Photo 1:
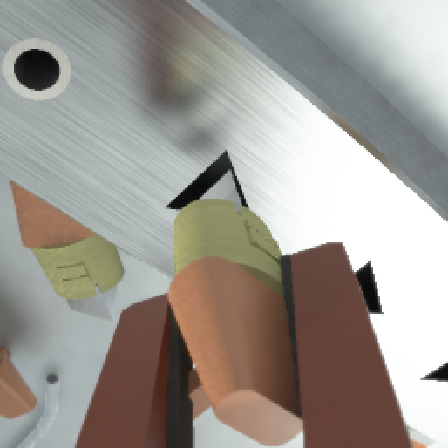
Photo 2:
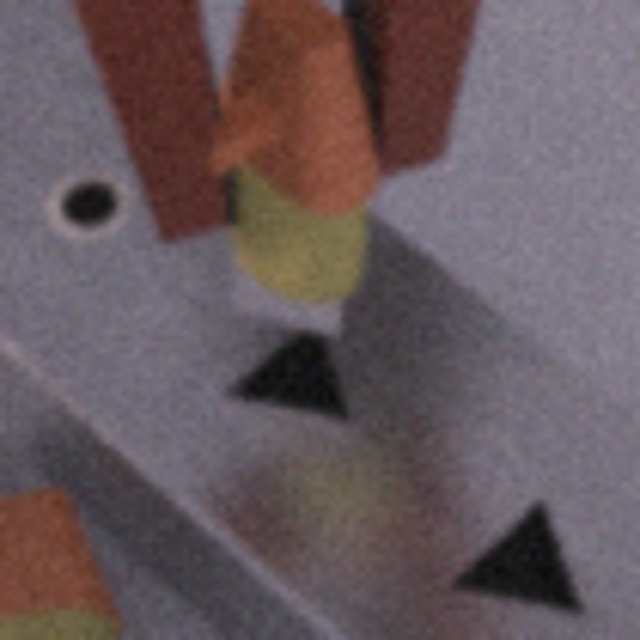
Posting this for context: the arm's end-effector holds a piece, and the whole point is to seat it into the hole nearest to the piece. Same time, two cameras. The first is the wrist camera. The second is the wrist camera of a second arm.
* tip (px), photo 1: [218, 209]
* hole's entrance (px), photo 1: [214, 193]
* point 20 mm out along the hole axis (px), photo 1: [218, 282]
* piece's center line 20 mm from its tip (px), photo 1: [235, 296]
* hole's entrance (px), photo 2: [297, 376]
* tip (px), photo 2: [295, 301]
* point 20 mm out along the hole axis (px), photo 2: [281, 269]
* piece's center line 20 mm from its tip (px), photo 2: [295, 169]
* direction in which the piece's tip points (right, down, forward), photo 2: [-0.08, 0.53, 0.84]
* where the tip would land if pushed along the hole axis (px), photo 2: [301, 347]
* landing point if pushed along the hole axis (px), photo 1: [216, 173]
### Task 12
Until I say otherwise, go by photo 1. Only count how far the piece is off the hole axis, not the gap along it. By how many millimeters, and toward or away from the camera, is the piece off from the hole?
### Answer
3.8 mm toward the camera.
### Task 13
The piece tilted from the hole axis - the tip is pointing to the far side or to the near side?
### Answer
far side
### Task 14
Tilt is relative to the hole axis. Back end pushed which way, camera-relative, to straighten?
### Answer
Away from the camera.
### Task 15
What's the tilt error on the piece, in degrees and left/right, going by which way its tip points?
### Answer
5° left
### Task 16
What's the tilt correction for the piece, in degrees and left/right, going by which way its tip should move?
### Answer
5° right
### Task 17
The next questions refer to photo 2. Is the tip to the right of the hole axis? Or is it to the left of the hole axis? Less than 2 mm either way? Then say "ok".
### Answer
ok
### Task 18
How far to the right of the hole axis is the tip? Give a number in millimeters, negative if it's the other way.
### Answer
0.9
